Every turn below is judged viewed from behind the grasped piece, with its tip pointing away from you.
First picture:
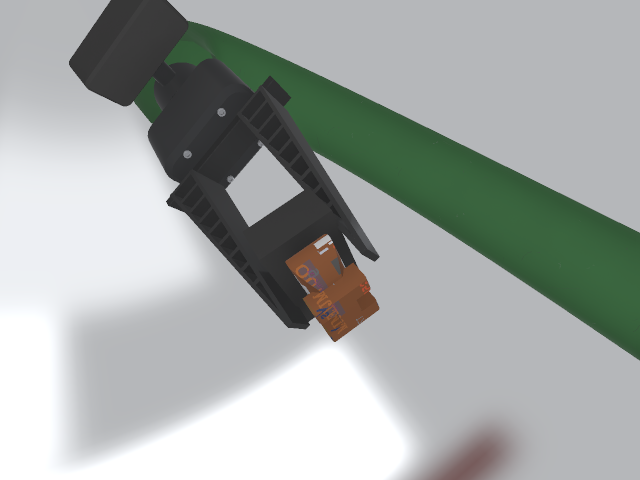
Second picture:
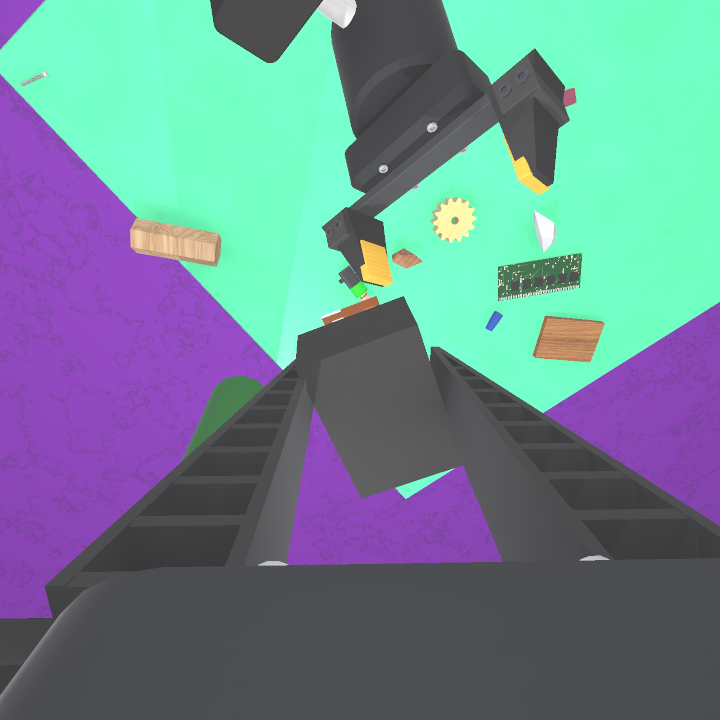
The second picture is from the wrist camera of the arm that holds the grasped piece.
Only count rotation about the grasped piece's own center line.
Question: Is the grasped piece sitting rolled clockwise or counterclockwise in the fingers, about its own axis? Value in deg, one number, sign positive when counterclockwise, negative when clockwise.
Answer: +20
